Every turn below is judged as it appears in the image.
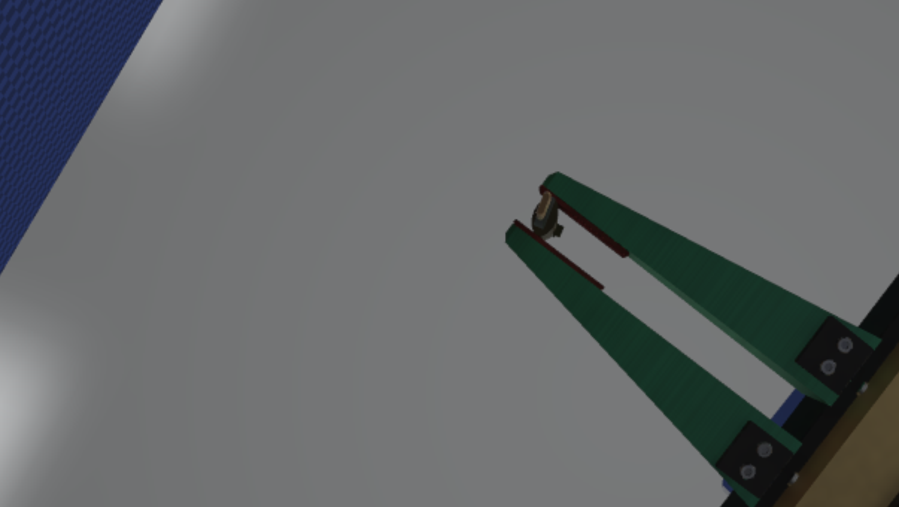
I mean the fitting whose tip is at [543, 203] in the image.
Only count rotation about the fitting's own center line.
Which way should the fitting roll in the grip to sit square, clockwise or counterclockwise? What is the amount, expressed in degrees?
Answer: Clockwise, 15 deg
